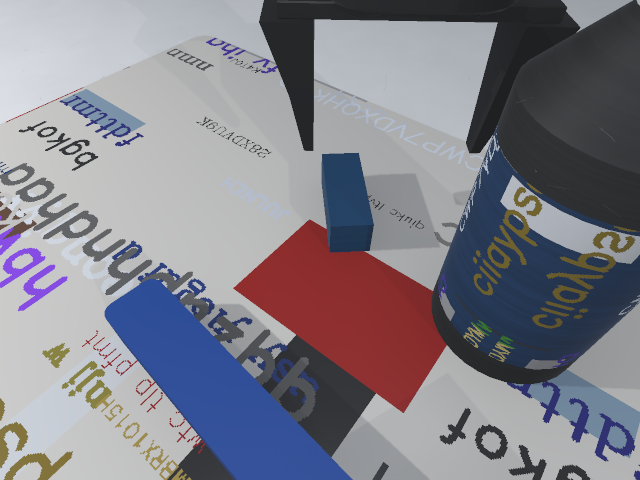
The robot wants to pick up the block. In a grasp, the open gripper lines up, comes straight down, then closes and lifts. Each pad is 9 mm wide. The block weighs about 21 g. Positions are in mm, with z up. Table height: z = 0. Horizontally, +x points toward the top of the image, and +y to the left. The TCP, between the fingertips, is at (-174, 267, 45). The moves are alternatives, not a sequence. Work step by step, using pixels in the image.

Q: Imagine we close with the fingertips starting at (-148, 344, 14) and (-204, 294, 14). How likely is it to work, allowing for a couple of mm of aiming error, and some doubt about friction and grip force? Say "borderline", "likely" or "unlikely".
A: Open fingertips: (244, 161) and (332, 234)
Their height above the table: 14 mm
Way in: a finger hits the block at (338, 224).
Answer: unlikely

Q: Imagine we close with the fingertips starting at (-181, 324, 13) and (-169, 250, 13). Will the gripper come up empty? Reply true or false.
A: Open fingertips: (275, 202) and (411, 188)
Their height above the table: 13 mm
Way in: clear.
The fingers overlap it by 7 mm from their tips.
Width at the pads: 21 mm
Once gripped, the pads press on it about 5° from head-on.
Weight: about 21 g
Center of mass: (344, 200), 1 mm horizontally from the middle of where it's gripped
The pads can hold that.
Answer: false

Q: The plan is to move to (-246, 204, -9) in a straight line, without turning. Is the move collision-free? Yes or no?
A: Path of the gripper's tip: (390, 147) to (522, 335)
Height above the table: 45 mm to -9 mm
After 25 mm, the body of the gripper hits the bottle at (541, 72).
Answer: No

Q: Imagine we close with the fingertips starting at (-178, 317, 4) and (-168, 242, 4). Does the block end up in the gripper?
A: Open fingertips: (290, 210) and (421, 199)
Their height above the table: 4 mm
Way in: clear.
The fingers overlap it by 16 mm from their tips.
Width at the pads: 20 mm
Once gripped, the pads press on it head-on.
Weight: about 21 g
Center of mass: (344, 200), 2 mm horizontally from the middle of where it's gripped
The pads can hold that.
Answer: Yes.

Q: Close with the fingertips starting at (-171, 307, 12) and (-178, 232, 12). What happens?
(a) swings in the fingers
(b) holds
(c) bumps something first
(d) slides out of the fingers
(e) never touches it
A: Open fingertips: (309, 192) and (446, 201)
Their height above the table: 12 mm
Way in: clear.
The fingers overlap it by 8 mm from their tips.
Width at the pads: 21 mm
Once gripped, the pads press on it head-on.
Weight: about 21 g
Center of mass: (344, 200), 3 mm horizontally from the middle of where it's gripped
The pads can hold that.
Answer: b

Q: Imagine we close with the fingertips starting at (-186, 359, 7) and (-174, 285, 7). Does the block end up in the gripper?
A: Open fingertips: (209, 216) and (347, 202)
Their height above the table: 7 mm
Way in: a finger hits the block at (354, 180).
Answer: No

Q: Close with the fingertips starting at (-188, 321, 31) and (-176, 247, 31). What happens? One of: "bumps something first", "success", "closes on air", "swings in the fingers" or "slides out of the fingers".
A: Open fingertips: (278, 186) and (425, 172)
Their height above the table: 31 mm
Way in: clear.
Between the pads: nothing. They close 11 mm short of it.
Answer: closes on air

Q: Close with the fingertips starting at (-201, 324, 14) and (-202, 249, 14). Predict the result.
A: Open fingertips: (272, 229) and (422, 231)
Their height above the table: 14 mm
Way in: a finger hits the bottle at (538, 54).
Answer: A finger hits the bottle on the way in.
